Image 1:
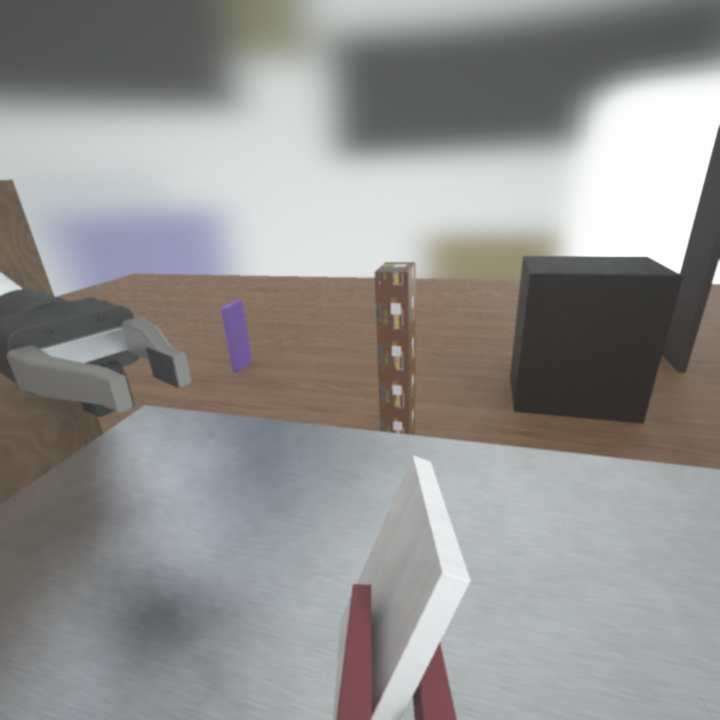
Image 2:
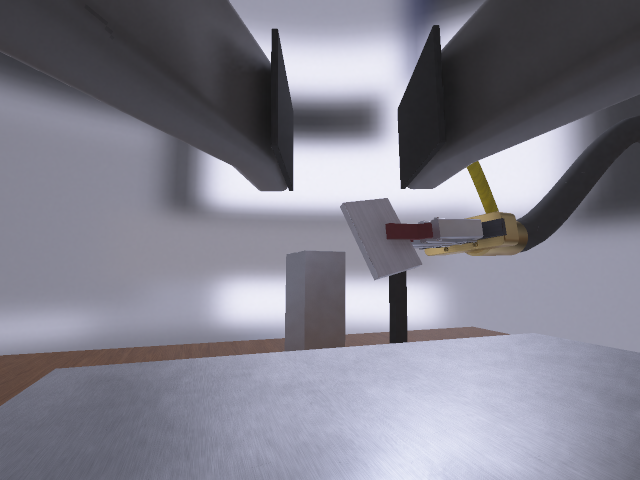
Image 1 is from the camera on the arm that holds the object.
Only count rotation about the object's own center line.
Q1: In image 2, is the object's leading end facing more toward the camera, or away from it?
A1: toward
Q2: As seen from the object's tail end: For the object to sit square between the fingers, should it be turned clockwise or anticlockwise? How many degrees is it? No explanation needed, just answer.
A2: anticlockwise, 18 degrees
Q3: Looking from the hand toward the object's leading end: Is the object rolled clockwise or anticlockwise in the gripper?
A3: clockwise
